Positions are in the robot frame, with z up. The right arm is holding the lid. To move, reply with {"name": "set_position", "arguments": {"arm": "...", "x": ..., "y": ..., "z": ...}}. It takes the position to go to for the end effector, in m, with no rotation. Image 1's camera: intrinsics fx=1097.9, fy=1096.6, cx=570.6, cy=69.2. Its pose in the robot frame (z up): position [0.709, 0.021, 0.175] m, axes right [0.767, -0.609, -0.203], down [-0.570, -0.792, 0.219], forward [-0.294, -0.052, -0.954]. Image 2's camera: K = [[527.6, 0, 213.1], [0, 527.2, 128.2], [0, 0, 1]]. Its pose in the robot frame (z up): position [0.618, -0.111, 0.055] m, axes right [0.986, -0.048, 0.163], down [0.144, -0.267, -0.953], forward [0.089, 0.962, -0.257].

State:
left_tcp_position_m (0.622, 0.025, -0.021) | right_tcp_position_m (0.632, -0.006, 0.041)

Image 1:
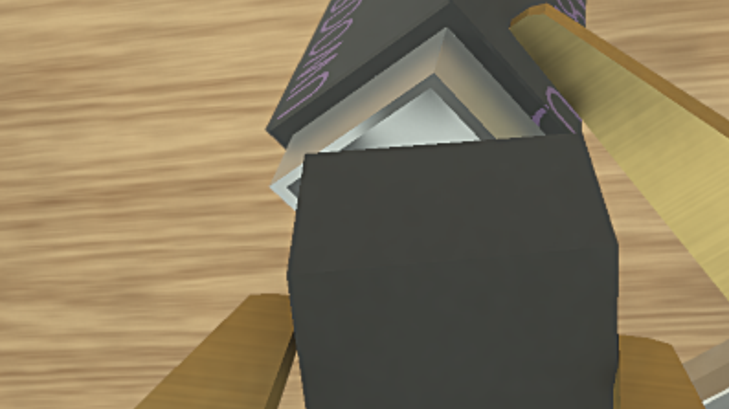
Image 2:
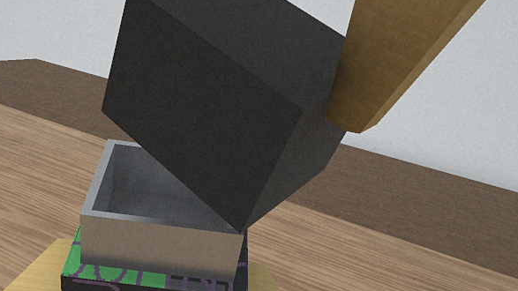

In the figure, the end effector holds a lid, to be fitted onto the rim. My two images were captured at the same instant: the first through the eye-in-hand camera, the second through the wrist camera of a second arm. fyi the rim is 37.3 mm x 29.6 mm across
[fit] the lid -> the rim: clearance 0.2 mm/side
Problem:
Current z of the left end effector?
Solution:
-0.021
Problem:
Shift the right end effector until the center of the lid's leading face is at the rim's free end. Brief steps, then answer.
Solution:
Now at (0.632, -0.006, 0.041)
Move by (-0.009, 0.009, -0.015)
x: 0.632 - 0.009 = 0.623
y: -0.006 + 0.009 = 0.003
z: 0.041 - 0.015 = 0.026
=> {"name": "set_position", "arguments": {"arm": "right", "x": 0.623, "y": 0.003, "z": 0.026}}
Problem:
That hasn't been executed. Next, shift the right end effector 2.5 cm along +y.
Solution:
{"name": "set_position", "arguments": {"arm": "right", "x": 0.632, "y": 0.019, "z": 0.041}}
